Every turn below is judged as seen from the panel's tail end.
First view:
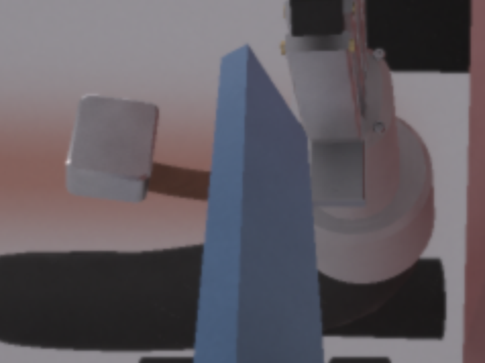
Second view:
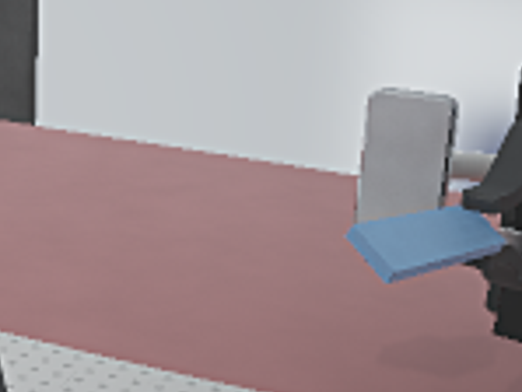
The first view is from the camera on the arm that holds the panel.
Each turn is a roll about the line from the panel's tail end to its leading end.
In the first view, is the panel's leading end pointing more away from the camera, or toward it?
away
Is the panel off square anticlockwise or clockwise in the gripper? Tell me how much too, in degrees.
anticlockwise, 30.2 degrees
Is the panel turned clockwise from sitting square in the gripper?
no
